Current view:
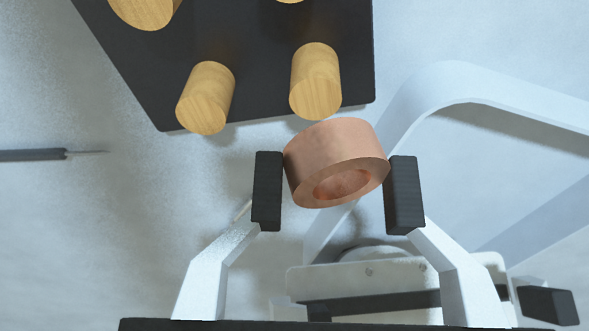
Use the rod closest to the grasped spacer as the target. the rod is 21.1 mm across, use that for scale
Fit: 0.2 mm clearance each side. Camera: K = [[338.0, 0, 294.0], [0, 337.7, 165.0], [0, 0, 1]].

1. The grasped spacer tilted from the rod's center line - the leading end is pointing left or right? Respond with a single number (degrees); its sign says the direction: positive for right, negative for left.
-16
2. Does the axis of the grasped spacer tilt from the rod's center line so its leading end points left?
yes
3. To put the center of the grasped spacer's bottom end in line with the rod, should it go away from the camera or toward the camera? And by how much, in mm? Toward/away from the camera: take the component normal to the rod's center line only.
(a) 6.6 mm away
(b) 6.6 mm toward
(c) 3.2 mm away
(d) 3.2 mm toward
b
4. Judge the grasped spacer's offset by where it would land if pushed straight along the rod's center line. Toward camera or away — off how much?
6.6 mm away from the camera.
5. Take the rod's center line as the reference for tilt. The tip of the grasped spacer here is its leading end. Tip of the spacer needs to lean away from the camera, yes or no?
Yes
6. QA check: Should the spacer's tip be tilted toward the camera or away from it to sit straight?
The tip should be tilted 14° away from the camera.
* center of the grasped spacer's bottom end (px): [327, 147]
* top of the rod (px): [315, 100]
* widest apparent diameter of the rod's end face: 53 px
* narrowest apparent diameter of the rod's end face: 43 px
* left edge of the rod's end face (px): [289, 101]
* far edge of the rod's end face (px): [316, 120]
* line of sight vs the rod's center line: 37°
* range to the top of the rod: 13.8 cm
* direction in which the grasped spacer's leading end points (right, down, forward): [-0.26, -0.84, 0.48]
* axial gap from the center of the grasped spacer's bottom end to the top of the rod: 20.5 mm
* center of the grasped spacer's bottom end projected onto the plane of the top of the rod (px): [326, 112]
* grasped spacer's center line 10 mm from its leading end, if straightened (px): [328, 167]
